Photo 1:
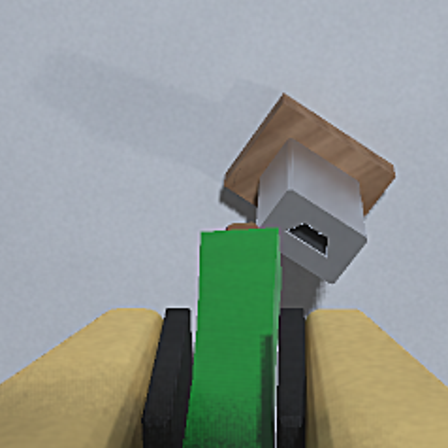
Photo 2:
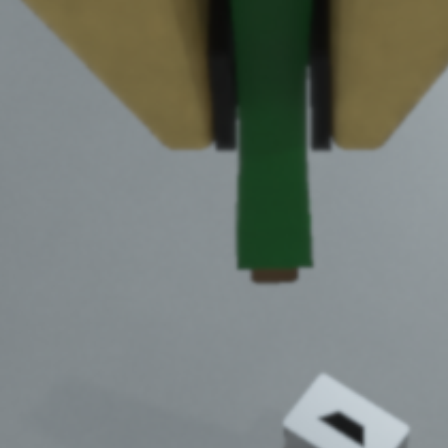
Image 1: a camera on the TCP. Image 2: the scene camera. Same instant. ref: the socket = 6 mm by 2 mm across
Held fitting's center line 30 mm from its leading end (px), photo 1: [234, 387]

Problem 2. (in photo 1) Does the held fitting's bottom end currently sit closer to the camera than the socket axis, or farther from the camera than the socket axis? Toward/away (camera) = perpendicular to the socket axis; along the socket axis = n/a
Closer

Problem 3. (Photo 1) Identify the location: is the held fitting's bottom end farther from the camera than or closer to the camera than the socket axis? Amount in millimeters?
Closer, 8.5 mm

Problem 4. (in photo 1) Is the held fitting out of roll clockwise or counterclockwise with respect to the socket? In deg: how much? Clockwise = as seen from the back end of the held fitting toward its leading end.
Counterclockwise, 38 degrees

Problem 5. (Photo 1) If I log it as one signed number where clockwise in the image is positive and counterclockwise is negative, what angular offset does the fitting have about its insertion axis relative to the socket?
-38°
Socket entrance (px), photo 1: [311, 237]
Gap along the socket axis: 16.0 mm
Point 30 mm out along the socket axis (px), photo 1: [315, 374]

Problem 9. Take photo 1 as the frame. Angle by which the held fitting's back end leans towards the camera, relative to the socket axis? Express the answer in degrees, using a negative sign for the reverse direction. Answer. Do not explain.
0
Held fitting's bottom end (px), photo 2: [274, 279]
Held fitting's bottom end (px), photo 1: [242, 227]
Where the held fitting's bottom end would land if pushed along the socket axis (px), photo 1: [248, 169]
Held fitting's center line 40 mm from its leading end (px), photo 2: [271, 39]
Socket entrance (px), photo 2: [346, 425]
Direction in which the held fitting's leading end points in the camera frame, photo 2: [0.00, 0.48, 0.88]
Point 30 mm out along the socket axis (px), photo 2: [346, 284]
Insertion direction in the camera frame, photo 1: [0.01, -0.33, 0.94]
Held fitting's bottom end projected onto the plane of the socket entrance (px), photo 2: [279, 353]

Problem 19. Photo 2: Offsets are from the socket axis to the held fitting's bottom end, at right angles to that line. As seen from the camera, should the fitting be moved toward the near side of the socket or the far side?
near

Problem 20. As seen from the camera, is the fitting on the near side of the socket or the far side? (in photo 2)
far

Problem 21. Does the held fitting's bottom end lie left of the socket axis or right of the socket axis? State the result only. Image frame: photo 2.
Left
